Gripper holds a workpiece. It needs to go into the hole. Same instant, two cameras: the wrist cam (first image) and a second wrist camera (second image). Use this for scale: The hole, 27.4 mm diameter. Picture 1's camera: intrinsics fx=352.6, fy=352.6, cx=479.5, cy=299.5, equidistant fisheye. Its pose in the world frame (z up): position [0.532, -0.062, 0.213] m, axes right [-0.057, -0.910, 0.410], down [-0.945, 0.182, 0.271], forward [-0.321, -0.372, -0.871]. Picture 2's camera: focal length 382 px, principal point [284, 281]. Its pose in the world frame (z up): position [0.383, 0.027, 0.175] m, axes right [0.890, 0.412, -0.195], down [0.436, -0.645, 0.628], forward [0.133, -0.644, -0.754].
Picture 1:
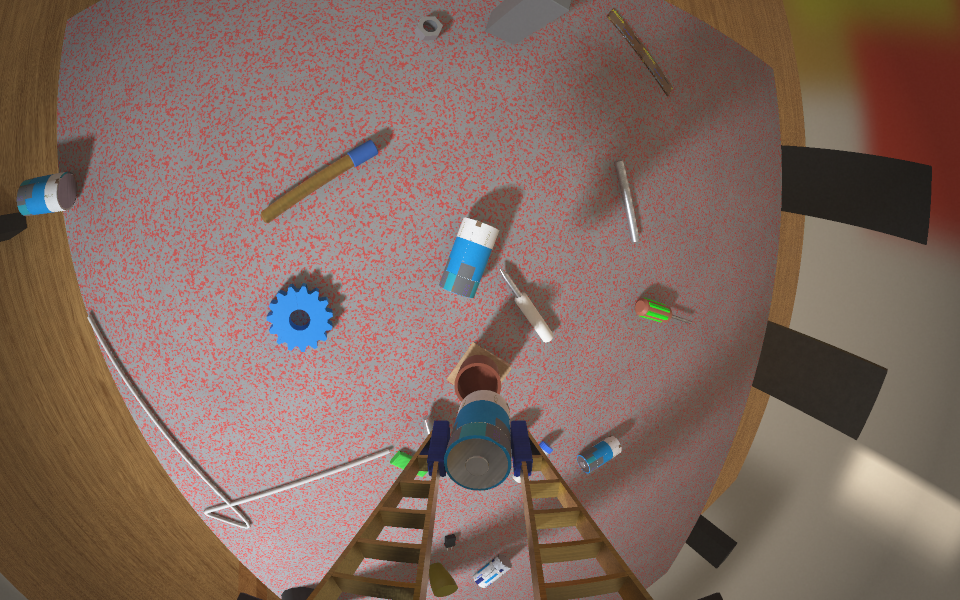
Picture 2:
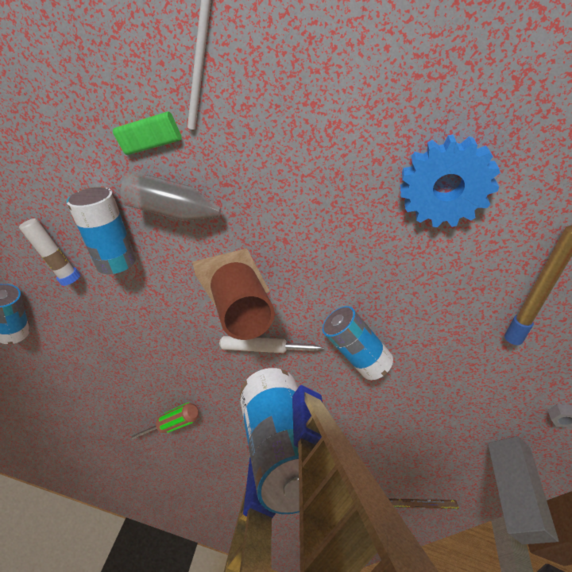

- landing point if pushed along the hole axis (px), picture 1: [484, 388]
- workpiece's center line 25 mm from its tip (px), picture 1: [481, 435]
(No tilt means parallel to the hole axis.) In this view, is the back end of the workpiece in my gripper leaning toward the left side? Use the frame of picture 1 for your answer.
Yes
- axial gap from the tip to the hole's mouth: 58.3 mm
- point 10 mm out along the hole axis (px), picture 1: [477, 389]
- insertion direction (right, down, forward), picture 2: [-0.30, -0.45, 0.84]
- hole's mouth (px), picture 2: [248, 317]
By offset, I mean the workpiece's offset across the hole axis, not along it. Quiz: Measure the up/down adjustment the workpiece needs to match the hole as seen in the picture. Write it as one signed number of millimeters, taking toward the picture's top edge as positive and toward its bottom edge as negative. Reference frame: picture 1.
+1.6 mm
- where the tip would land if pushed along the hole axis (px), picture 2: [242, 322]
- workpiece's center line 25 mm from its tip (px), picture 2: [280, 432]
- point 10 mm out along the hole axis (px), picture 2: [252, 326]
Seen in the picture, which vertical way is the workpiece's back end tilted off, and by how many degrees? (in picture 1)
Down, 7.1°
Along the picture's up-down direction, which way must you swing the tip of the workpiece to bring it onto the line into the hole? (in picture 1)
Downward
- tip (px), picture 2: [268, 392]
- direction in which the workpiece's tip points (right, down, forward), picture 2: [-0.22, -0.36, 0.91]
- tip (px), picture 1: [484, 413]
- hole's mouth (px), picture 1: [477, 385]
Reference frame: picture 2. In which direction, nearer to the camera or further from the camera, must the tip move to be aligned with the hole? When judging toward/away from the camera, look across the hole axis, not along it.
nearer
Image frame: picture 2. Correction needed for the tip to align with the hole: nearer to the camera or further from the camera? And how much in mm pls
nearer, 1.9 mm
